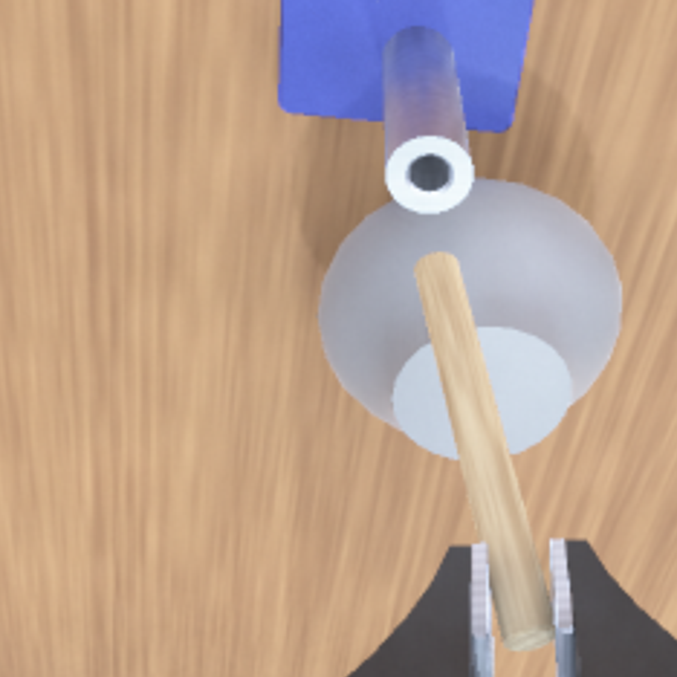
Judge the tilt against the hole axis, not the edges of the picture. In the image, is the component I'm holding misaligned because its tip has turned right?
No
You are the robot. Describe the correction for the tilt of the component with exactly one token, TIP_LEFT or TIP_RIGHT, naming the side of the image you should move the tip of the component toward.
TIP_RIGHT
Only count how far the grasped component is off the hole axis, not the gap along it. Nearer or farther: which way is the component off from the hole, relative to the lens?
Farther
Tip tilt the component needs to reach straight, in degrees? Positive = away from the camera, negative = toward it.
+14°
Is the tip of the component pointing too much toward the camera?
Yes
